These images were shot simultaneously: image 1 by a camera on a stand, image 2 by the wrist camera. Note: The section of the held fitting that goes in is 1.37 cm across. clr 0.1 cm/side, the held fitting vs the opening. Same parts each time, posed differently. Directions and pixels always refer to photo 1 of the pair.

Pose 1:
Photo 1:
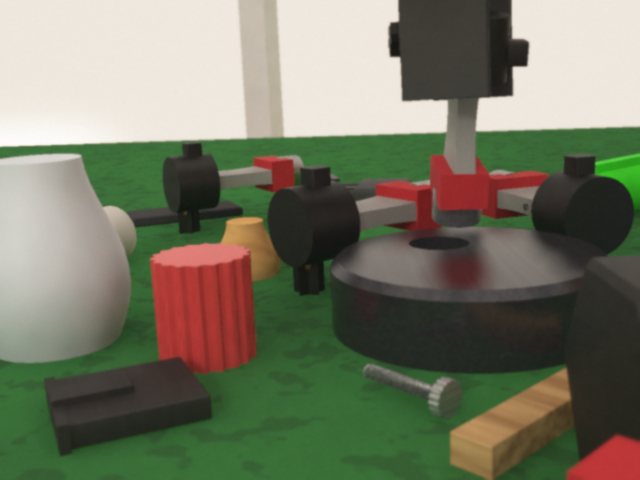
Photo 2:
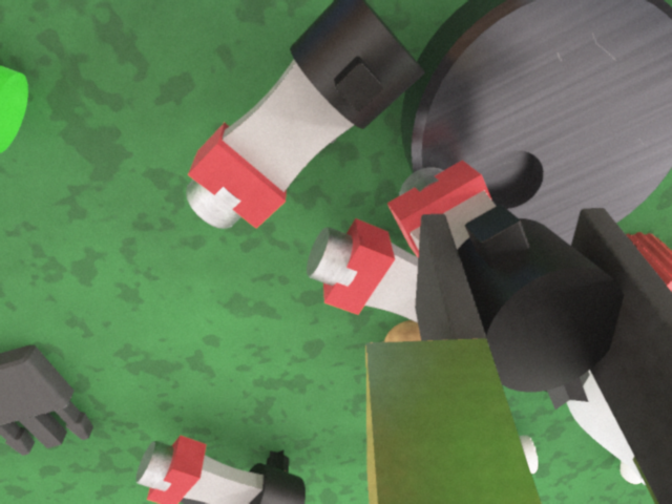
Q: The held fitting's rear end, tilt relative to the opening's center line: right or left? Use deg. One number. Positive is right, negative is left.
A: +3
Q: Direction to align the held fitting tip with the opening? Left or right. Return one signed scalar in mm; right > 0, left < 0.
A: -4.7
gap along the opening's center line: 2.0 mm

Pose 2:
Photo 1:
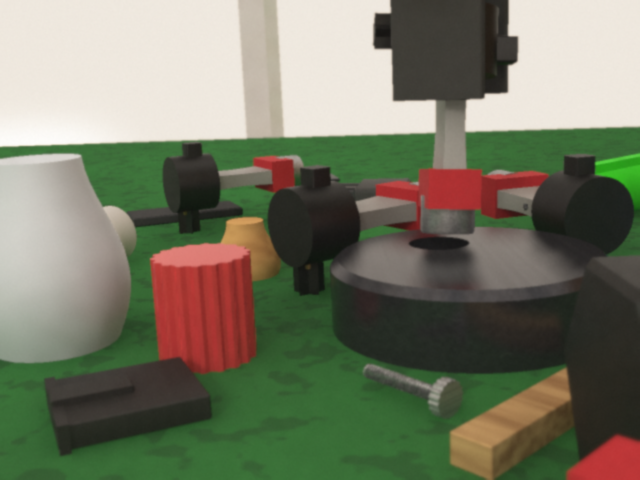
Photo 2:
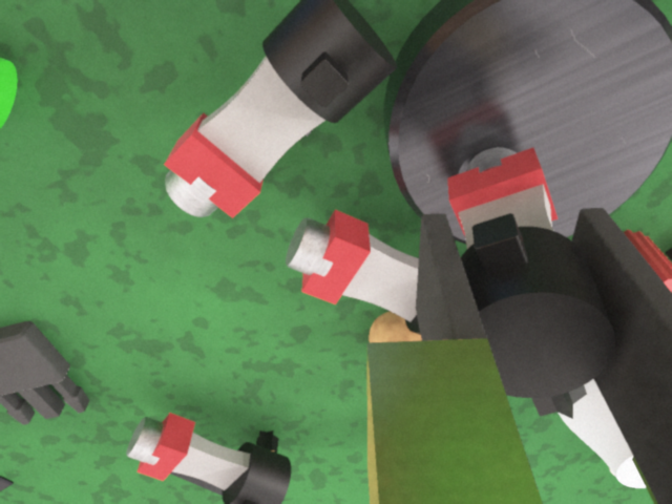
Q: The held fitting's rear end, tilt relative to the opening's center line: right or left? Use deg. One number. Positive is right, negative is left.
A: +2
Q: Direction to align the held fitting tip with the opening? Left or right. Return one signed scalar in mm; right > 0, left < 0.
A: -2.2
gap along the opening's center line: 2.9 mm

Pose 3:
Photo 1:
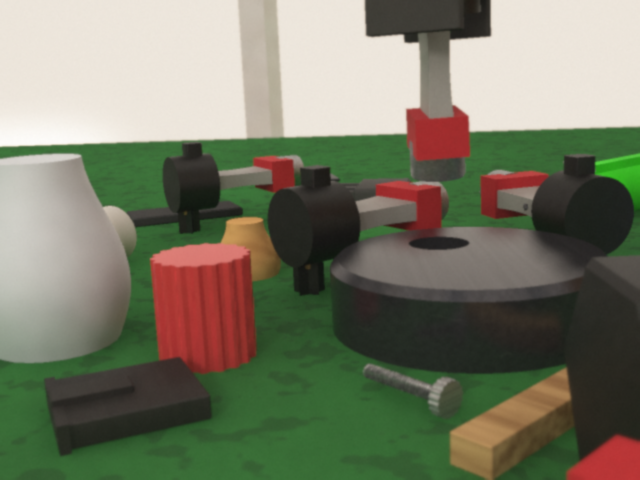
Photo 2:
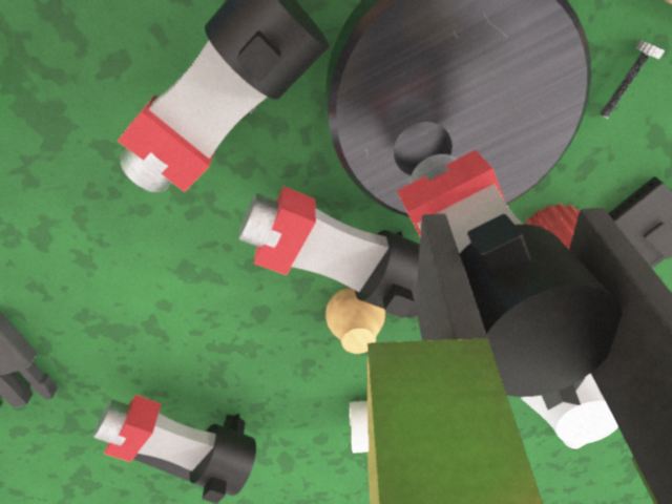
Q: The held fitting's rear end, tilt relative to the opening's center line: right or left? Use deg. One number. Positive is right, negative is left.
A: -1
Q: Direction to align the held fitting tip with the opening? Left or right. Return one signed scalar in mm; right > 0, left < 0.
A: 0.0
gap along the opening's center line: 17.4 mm
